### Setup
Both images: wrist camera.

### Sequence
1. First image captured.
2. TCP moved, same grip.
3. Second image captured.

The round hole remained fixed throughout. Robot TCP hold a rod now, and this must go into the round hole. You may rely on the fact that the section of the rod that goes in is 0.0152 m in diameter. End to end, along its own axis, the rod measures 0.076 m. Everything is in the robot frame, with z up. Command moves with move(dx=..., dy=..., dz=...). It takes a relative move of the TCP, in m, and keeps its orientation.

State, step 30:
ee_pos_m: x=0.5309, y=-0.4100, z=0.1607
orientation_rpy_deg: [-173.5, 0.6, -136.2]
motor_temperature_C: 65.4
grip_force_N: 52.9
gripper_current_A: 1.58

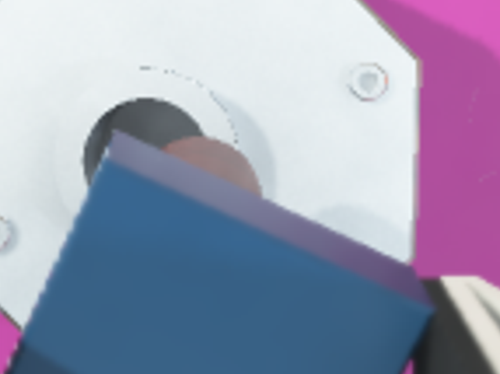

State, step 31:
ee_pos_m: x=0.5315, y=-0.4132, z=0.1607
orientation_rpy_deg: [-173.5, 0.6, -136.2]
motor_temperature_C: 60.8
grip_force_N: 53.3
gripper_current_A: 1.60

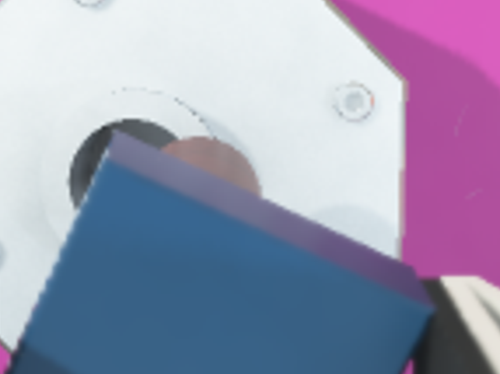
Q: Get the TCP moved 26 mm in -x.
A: move(dx=-0.0260, dy=0.0000, dz=0.0000)

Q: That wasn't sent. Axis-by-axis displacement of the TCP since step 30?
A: x=0.0006, y=-0.0032, z=0.0000

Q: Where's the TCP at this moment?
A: x=0.5315, y=-0.4132, z=0.1607

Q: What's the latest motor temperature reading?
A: 60.8 C
